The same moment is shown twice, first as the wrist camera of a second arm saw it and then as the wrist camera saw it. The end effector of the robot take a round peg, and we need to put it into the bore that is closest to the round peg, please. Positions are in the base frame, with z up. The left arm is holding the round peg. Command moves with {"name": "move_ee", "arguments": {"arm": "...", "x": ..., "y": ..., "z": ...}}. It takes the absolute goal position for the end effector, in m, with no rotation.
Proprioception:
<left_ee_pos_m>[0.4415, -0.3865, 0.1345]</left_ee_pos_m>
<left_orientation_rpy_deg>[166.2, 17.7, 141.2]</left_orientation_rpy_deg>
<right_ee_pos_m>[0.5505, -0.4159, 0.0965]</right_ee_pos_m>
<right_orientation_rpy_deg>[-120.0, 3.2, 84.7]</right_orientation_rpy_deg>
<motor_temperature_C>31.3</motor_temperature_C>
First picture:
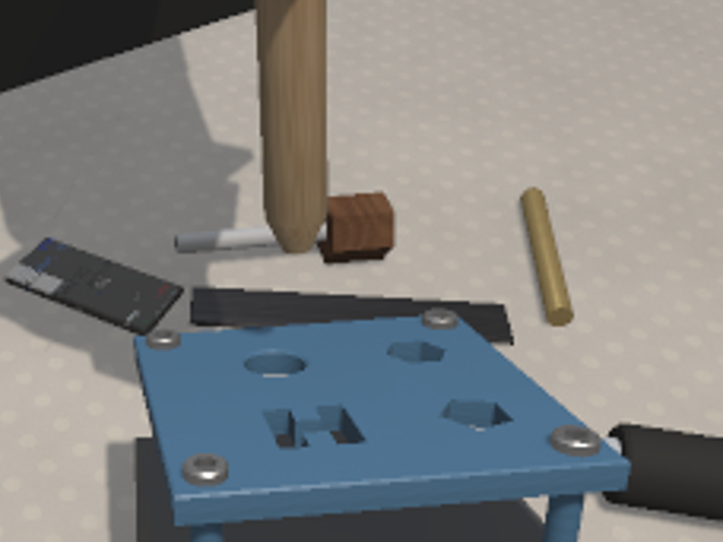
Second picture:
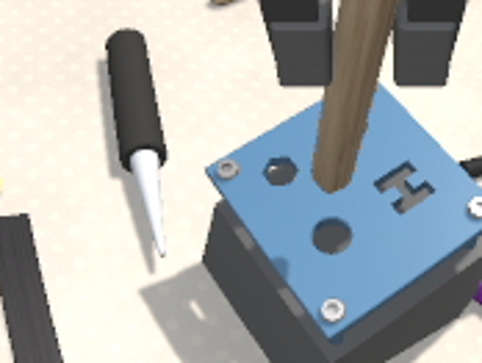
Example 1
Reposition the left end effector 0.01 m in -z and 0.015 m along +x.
{"name": "move_ee", "arguments": {"arm": "left", "x": 0.4565, "y": -0.3865, "z": 0.1245}}
